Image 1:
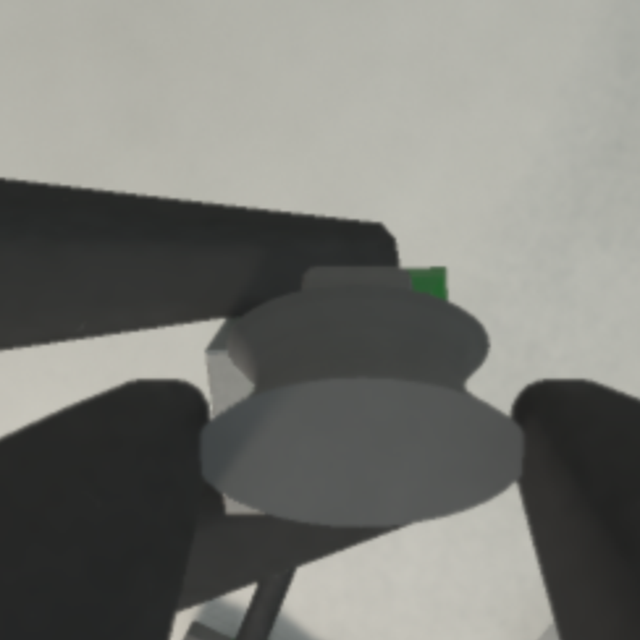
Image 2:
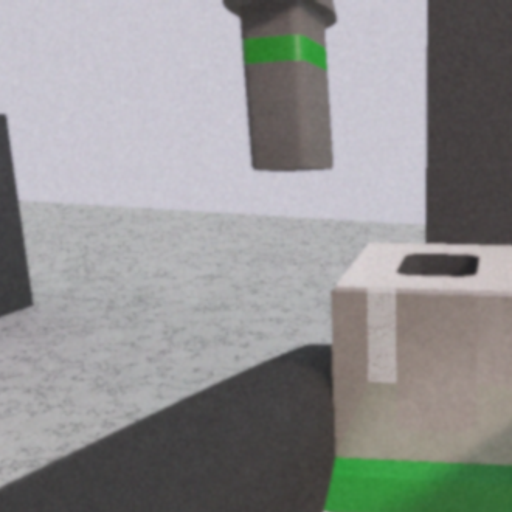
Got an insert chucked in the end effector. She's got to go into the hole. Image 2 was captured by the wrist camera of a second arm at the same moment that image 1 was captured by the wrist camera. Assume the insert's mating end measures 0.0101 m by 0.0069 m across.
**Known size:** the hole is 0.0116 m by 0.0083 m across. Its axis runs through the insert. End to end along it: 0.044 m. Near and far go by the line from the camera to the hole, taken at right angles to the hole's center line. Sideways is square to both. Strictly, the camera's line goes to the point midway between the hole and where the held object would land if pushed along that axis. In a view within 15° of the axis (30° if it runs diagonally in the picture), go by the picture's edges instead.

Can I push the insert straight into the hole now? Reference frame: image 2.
Not yet. Tilt the insert's tail end 2° right and 9° to the near side, pivoting on its tip. Roll it 5° counterclockwise, as seen from its tail end. Shift the insert 15.4 mm right and 9.2 mm to the near side. Then push it straight in.
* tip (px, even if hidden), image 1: x=356, y=301
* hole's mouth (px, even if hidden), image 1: x=317, y=432
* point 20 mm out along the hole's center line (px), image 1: x=284, y=513
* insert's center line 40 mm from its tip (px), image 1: x=361, y=432
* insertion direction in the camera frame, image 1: [0.15, -0.40, 0.91]
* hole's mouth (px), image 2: x=439, y=264
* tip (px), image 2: x=294, y=170
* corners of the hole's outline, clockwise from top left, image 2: x=406, y=252, x=480, y=254, x=477, y=278, x=393, y=275
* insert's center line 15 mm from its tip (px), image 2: x=284, y=26
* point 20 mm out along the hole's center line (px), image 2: x=441, y=61
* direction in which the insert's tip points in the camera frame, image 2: [0.05, 0.98, 0.18]
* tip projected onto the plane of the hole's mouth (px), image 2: x=297, y=248
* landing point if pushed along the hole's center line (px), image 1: x=367, y=275
